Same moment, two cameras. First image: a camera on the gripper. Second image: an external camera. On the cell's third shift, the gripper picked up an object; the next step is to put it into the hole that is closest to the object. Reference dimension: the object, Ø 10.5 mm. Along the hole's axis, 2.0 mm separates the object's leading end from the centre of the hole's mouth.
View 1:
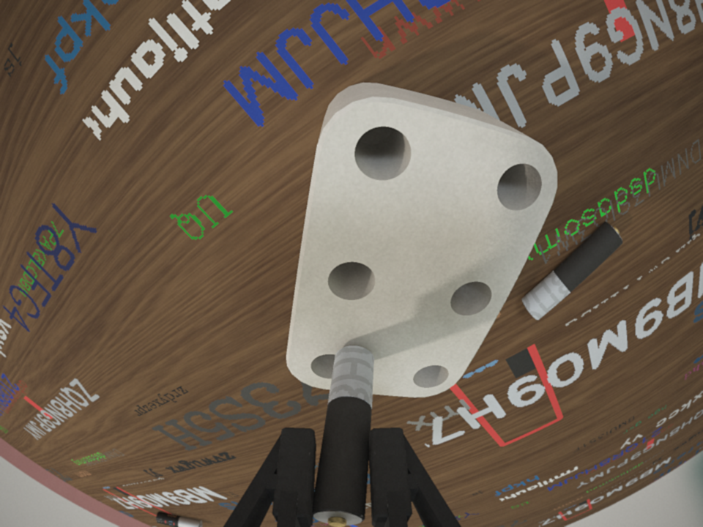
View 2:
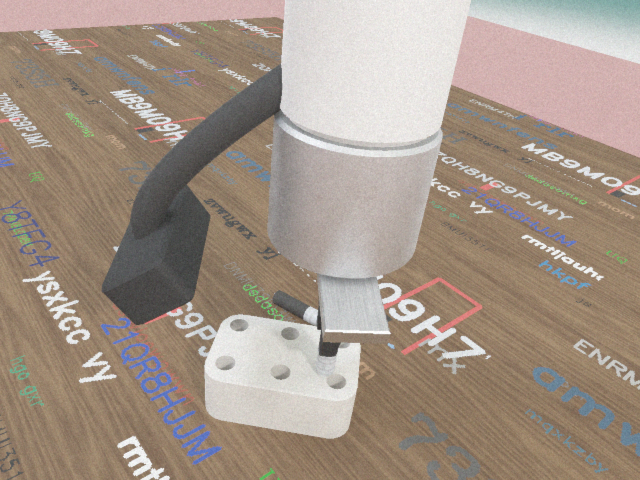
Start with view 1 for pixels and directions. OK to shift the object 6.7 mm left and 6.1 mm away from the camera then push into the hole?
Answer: Not yet. Tilt the object's tail end 5.5° right, pivoting on its tip. Then make that move, and push it straight in.
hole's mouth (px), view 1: (330, 366)
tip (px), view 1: (354, 358)
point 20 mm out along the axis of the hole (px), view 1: (328, 427)
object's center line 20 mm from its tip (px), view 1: (348, 420)
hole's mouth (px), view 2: (336, 381)
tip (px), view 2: (324, 368)
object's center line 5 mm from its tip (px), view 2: (325, 363)
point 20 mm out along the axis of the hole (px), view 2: (340, 354)
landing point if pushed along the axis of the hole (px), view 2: (324, 371)
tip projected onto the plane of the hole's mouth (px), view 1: (354, 352)

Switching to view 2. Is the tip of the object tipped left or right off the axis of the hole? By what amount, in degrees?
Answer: 0.7° left
